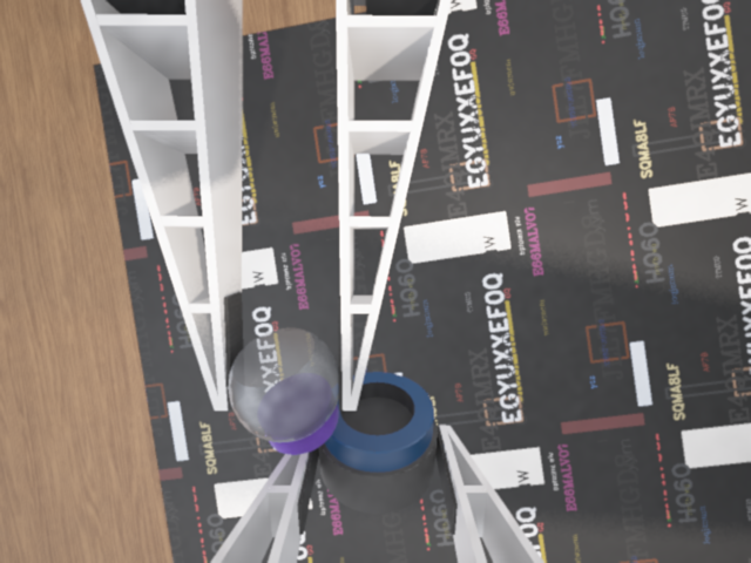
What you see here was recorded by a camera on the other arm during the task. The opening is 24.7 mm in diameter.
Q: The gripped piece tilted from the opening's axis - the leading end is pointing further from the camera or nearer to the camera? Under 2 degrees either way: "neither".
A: Further
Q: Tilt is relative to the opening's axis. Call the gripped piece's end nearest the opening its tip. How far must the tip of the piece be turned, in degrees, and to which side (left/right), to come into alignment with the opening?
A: 11.8 degrees, left
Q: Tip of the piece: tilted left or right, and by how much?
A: Right by 11.8°
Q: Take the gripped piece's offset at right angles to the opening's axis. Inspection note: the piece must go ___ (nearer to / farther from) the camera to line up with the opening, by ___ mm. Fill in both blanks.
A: Farther from, 8.3 mm
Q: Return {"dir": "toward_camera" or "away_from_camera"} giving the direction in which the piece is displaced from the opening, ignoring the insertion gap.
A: {"dir": "toward_camera"}
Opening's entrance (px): (377, 406)
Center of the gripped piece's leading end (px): (304, 423)
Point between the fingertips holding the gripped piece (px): (289, 402)
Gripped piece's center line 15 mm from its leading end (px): (289, 388)
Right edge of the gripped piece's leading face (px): (337, 415)
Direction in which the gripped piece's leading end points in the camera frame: [0.19, 0.84, 0.51]
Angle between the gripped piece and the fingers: 27.9 degrees
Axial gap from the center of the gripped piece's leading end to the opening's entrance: 3.4 mm
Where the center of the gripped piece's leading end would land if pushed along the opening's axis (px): (305, 431)
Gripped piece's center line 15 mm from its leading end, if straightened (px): (300, 382)
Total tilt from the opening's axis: 13.4 degrees
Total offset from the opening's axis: 24.4 mm
